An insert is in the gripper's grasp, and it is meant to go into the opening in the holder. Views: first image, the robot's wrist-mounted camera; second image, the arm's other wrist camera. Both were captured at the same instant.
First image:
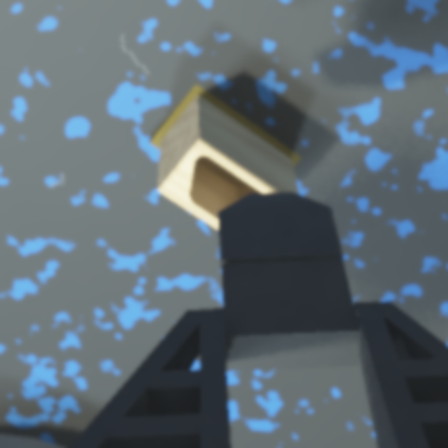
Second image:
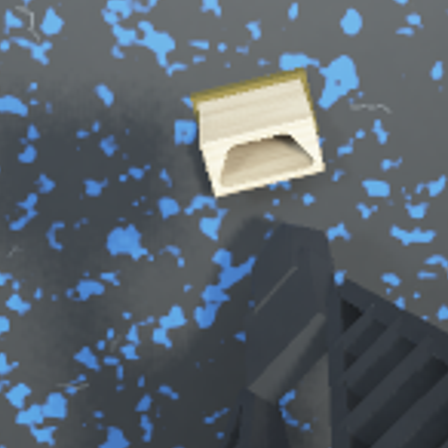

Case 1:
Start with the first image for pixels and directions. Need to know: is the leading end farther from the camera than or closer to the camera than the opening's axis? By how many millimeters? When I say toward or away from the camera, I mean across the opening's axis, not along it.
6.7 mm closer

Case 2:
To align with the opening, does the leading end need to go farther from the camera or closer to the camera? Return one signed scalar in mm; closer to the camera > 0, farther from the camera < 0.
-6.7

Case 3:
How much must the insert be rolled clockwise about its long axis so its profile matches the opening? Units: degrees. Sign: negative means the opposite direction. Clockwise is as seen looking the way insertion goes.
39

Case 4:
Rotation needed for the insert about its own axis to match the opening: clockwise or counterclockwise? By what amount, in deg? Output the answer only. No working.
39 deg clockwise

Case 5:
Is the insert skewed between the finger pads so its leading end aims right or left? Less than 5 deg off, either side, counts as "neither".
neither

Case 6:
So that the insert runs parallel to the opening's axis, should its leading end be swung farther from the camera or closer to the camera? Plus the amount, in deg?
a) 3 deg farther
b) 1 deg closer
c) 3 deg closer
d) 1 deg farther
a

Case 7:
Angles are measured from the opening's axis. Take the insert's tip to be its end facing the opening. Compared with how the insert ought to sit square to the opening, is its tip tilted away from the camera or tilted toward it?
Toward it

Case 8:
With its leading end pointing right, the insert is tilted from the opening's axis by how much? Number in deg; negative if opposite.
1

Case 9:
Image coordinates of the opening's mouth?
(231, 200)

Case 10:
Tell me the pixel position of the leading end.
(271, 200)

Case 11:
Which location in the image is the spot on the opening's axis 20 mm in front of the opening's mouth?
(236, 253)

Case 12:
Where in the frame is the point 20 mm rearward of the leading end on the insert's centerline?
(280, 264)

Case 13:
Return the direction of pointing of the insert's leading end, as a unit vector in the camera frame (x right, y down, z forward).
[-0.05, -0.42, 0.91]

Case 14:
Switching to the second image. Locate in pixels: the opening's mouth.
(263, 158)

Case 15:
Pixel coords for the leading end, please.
(279, 235)

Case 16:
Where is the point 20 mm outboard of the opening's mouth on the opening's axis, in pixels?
(271, 204)

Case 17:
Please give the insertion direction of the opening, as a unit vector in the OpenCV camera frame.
[-0.09, -0.45, 0.89]

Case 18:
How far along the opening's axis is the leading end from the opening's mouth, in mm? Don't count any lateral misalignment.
15.5 mm

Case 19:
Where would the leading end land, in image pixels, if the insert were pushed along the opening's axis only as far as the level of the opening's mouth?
(272, 198)

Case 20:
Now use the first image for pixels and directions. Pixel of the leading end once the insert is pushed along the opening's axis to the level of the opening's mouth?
(264, 162)

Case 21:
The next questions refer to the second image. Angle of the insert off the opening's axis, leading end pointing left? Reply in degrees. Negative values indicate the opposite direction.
-1
